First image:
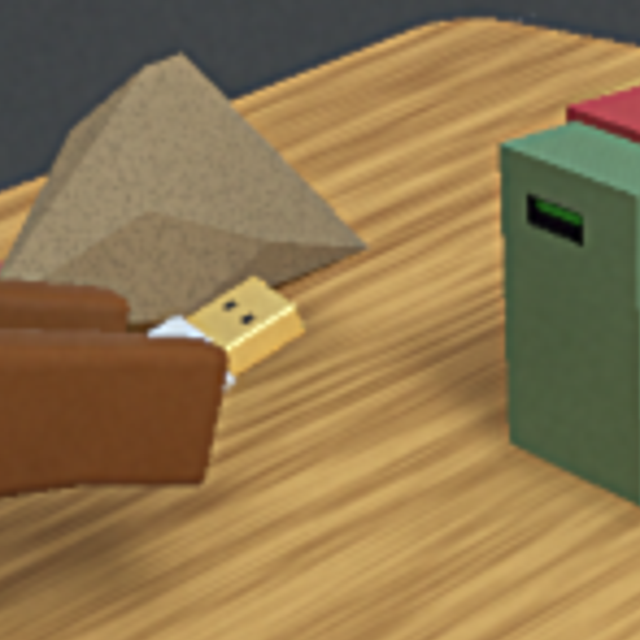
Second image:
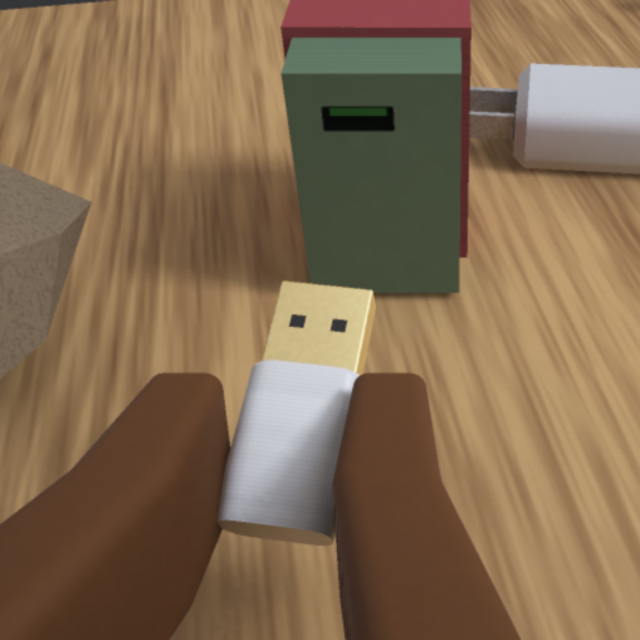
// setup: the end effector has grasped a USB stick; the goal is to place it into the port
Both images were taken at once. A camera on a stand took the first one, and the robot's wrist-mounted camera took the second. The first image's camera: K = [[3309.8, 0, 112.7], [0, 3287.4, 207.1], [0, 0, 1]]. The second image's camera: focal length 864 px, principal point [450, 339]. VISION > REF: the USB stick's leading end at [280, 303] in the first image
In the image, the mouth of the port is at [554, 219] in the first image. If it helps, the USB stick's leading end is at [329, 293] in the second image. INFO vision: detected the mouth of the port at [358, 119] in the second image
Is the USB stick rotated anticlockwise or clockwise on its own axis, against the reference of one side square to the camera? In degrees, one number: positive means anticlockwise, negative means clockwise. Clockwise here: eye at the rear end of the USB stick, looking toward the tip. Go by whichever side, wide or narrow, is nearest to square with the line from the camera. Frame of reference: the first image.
-32
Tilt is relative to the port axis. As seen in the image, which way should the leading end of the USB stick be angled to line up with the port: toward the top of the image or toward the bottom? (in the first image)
bottom
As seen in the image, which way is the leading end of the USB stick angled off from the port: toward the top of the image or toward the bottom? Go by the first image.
top
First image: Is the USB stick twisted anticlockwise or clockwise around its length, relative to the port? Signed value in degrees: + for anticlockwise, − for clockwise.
0
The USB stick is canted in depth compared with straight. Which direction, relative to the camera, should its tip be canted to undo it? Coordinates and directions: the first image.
Away from the camera
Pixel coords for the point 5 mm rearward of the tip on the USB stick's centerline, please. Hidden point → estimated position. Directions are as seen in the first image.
[249, 322]
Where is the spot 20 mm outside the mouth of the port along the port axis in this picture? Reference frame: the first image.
[439, 254]
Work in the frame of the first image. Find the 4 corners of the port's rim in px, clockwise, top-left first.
[526, 192], [582, 214], [583, 246], [527, 224]
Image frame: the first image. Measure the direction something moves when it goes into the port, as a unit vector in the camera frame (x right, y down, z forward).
[0.84, -0.24, 0.48]
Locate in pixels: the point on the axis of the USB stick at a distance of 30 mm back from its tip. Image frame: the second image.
[279, 517]
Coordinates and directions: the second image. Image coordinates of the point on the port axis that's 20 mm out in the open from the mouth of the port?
[347, 183]
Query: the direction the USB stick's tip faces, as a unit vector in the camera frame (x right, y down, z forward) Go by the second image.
[0.13, -0.89, 0.45]
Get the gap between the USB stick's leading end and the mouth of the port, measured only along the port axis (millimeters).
46.3 mm
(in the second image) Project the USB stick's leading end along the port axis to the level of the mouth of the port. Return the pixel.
[357, 119]
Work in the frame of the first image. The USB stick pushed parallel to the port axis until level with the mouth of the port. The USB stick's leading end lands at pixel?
[554, 219]
